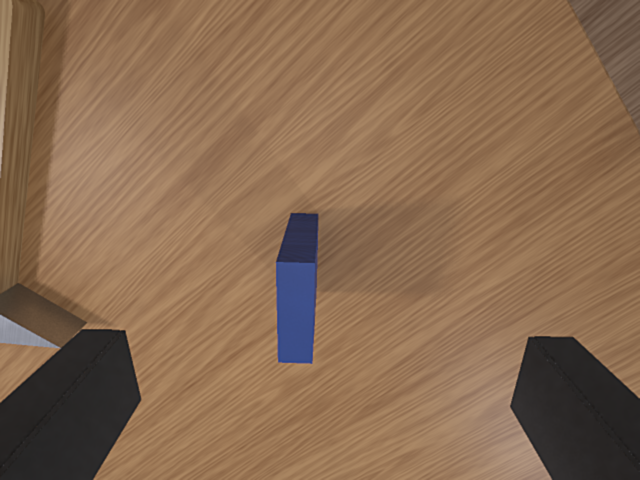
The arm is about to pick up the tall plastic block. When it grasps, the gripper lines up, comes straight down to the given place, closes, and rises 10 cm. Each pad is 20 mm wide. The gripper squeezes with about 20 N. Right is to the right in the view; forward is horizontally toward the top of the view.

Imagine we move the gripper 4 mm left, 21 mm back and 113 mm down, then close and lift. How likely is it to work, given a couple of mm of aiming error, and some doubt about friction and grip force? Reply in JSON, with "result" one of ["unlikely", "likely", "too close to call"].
{"result": "likely"}
